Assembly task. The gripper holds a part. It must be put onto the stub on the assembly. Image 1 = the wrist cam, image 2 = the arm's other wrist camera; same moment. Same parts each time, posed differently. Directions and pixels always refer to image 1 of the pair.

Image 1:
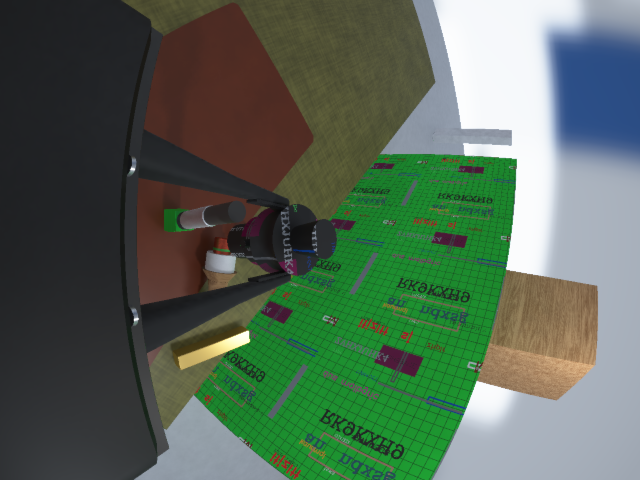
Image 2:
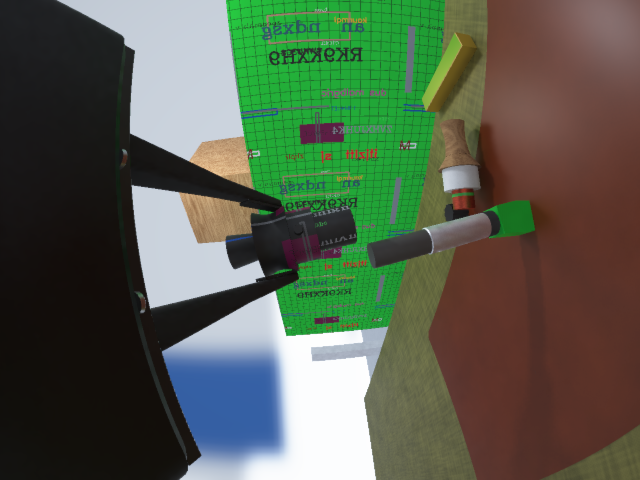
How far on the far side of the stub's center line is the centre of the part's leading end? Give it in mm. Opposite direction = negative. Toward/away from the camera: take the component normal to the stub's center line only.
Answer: -4.0

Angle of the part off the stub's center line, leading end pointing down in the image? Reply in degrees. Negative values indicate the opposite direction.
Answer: 0

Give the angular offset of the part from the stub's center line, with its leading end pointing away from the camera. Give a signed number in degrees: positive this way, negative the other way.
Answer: 0
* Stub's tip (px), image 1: x=237, y=211

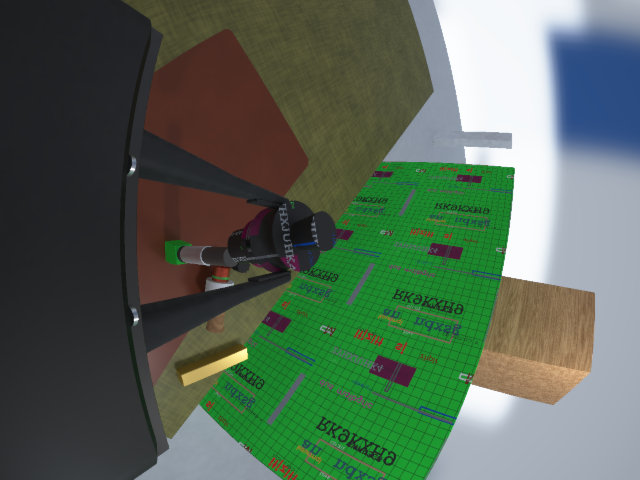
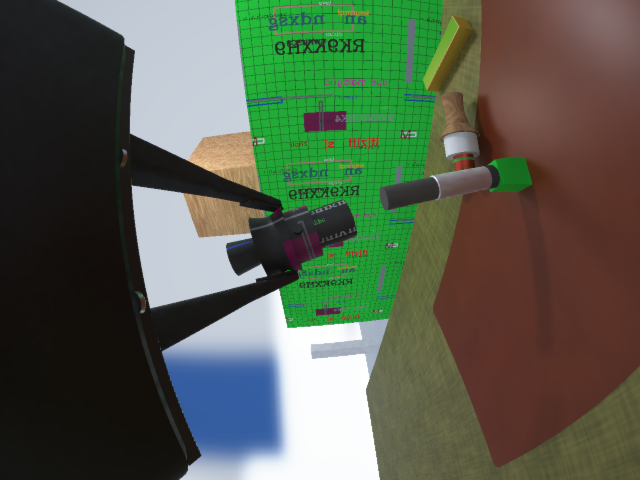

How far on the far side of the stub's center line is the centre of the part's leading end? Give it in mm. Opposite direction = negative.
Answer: -9.7

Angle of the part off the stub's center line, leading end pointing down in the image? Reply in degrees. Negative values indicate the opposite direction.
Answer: 6

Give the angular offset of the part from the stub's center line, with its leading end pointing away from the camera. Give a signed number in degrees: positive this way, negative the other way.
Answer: 0
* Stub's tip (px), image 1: x=231, y=256
